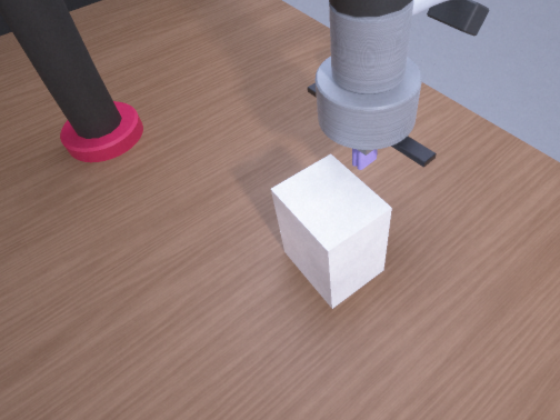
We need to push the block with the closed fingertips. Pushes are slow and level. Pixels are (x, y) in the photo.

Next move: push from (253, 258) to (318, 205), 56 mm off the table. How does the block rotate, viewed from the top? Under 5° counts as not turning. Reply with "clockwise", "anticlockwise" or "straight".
clockwise
